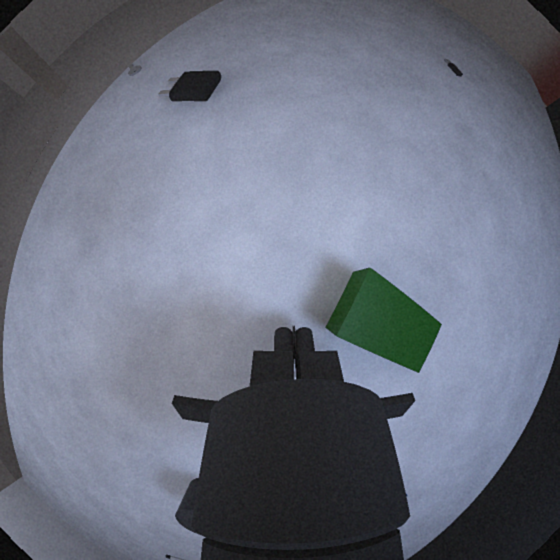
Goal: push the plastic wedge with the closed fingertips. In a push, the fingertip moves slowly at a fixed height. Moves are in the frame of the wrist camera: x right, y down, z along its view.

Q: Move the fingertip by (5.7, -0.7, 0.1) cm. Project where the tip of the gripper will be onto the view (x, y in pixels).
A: (374, 324)

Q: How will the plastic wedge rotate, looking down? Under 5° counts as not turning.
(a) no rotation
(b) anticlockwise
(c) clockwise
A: a

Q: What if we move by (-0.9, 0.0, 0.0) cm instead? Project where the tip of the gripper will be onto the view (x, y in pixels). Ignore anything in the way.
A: (279, 336)

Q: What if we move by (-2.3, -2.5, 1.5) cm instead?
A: (260, 297)
